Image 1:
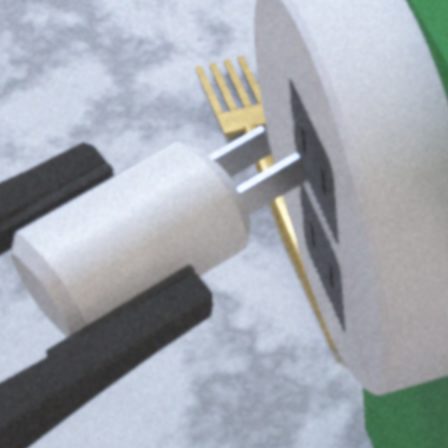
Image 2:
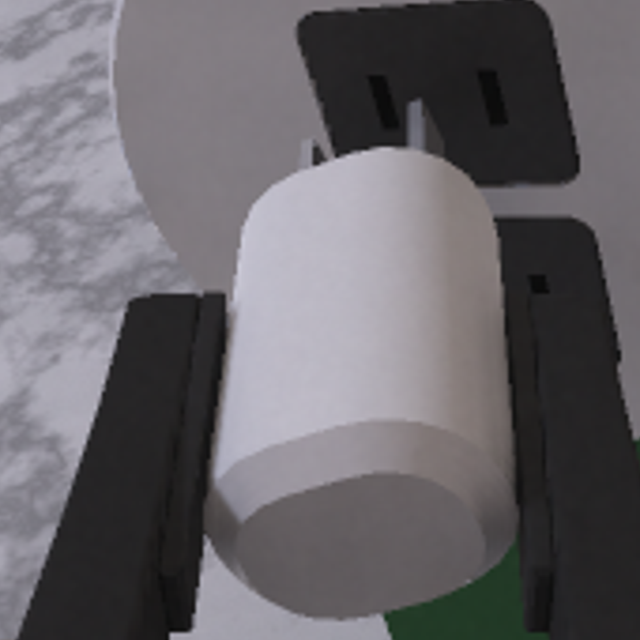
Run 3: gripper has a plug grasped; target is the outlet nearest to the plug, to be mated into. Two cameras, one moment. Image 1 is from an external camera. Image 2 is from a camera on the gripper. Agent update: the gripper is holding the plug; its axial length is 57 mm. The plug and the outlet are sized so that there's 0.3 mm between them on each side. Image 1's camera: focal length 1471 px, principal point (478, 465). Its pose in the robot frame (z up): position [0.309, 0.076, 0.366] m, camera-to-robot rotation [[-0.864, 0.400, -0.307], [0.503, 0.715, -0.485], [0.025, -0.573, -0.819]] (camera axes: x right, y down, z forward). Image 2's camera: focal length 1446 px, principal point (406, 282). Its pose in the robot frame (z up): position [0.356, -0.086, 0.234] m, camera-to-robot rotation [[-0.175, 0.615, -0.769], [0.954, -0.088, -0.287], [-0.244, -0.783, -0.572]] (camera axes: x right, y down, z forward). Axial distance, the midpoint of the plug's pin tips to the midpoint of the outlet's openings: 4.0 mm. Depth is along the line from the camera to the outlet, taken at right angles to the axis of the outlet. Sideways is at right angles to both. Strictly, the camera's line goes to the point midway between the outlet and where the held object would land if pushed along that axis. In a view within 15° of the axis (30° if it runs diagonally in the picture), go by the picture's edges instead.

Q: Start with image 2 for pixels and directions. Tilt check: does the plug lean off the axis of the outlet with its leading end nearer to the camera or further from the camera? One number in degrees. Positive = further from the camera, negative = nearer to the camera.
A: 9
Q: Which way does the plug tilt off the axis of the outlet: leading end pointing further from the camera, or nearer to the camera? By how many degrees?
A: 9° further
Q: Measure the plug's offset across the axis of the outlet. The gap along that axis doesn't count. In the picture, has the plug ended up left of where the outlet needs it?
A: Yes
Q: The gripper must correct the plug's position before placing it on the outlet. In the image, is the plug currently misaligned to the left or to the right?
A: To the left
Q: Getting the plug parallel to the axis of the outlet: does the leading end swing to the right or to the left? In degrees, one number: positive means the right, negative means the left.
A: 16
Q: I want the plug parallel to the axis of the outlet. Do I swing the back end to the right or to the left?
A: Left
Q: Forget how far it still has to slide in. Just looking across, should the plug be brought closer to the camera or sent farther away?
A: closer
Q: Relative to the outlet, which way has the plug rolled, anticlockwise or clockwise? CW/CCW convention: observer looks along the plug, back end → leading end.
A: Anticlockwise
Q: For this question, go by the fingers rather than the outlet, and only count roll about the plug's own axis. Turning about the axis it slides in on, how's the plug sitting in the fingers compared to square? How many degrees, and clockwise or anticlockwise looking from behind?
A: 23 degrees anticlockwise
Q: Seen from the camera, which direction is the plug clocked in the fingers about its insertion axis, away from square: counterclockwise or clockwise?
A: counterclockwise
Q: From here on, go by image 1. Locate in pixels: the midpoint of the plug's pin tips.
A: (284, 152)
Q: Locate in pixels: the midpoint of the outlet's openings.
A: (313, 162)
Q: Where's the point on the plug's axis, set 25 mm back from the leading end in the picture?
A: (181, 213)
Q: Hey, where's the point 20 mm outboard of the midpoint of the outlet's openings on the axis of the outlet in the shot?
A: (216, 186)
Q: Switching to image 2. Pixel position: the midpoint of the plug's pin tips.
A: (373, 140)
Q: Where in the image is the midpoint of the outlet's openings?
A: (437, 100)
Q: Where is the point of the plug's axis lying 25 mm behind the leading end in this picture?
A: (368, 287)
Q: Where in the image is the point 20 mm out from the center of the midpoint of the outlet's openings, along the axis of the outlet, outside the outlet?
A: (376, 208)
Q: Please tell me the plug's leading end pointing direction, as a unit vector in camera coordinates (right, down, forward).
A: [0.00, -0.64, 0.77]
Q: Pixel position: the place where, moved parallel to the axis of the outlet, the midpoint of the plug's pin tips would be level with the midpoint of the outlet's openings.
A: (385, 120)
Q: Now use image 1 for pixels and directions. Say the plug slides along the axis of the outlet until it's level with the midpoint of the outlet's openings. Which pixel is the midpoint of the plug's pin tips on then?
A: (304, 148)
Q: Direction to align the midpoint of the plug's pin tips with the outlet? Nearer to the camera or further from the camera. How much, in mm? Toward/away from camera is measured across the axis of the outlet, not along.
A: 6.5 mm nearer
